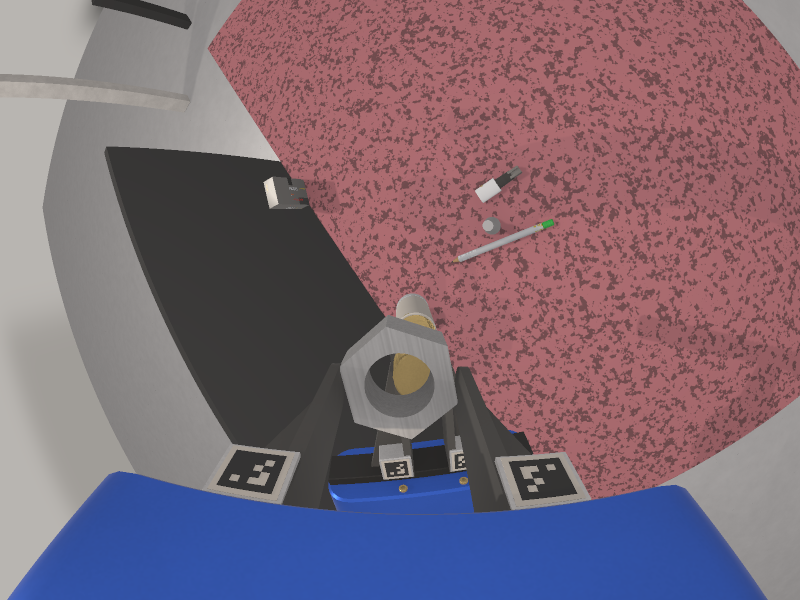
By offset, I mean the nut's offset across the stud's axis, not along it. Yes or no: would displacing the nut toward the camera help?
No
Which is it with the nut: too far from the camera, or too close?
Too close to the camera, 5 mm.
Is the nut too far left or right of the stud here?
left
